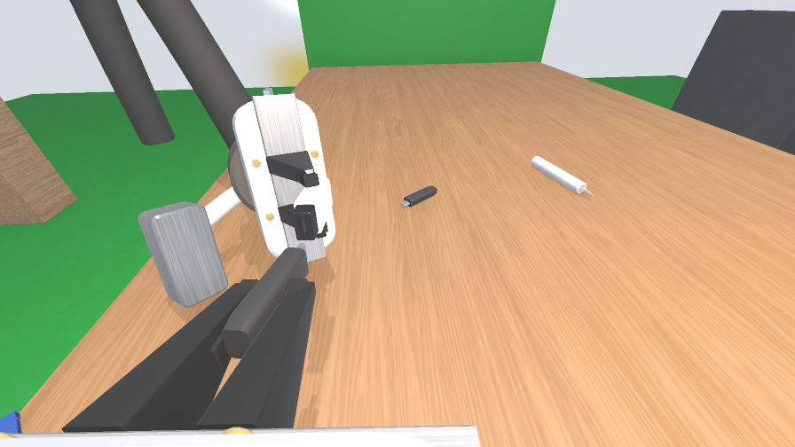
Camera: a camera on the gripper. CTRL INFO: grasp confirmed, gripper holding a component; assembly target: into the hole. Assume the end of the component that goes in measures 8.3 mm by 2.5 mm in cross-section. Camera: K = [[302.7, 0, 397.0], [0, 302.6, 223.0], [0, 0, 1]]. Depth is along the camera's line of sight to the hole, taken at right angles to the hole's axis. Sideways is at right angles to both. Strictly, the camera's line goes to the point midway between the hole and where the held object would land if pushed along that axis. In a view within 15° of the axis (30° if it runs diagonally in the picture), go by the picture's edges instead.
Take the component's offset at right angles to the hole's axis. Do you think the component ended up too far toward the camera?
No
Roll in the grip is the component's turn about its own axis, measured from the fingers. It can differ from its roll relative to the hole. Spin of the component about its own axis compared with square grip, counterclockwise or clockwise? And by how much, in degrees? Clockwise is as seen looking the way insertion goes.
0 deg
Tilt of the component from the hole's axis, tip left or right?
right
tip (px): [303, 251]
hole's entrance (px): [303, 227]
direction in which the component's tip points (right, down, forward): [0.07, -0.42, 0.90]
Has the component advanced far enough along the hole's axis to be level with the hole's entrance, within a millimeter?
no
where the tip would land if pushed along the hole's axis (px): [310, 236]
